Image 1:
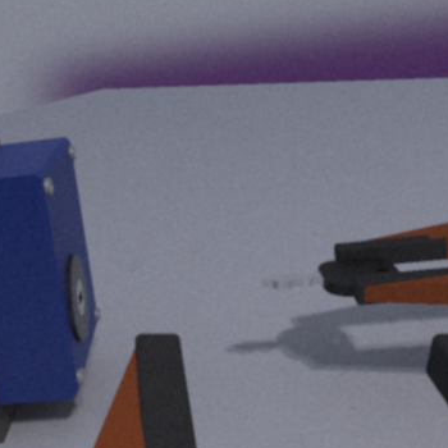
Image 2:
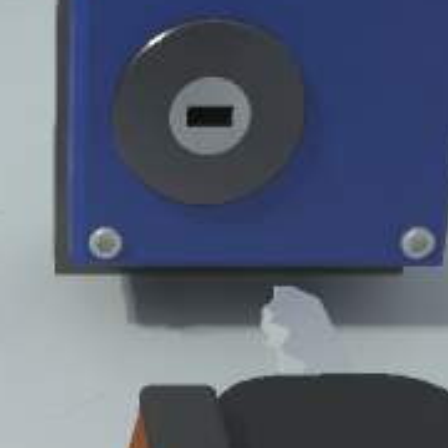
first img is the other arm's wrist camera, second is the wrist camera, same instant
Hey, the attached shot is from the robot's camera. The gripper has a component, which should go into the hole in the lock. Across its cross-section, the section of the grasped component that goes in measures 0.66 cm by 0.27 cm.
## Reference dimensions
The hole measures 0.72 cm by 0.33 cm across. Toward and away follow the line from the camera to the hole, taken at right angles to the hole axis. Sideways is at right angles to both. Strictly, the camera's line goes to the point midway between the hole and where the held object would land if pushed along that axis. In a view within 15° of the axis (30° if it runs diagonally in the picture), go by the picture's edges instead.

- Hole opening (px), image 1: (80, 297)
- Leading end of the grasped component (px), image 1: (263, 283)
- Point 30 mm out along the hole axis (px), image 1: (166, 289)
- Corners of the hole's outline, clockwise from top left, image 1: (81, 289), (82, 297), (79, 305), (78, 297)
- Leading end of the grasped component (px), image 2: (282, 297)
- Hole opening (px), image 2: (209, 116)
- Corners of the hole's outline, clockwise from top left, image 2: (187, 106), (233, 106), (232, 126), (186, 126)
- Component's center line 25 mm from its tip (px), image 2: (338, 422)
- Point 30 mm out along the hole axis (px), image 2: (238, 185)
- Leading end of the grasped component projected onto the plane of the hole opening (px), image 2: (209, 121)
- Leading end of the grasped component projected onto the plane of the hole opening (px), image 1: (80, 299)
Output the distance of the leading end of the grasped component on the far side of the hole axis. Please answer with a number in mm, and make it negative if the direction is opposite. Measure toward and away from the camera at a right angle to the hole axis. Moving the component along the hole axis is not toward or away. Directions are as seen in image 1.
0.3
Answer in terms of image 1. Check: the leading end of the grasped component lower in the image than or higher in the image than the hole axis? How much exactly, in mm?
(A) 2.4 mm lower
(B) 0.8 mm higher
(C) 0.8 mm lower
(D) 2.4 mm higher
C
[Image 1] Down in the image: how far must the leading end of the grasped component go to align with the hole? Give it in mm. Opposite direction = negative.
-0.8
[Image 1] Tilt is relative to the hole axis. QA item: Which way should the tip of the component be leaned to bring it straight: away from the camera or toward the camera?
The tip should be leaned 3° away from the camera.
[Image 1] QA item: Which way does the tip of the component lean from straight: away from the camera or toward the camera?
The tip leans 3° toward the camera.
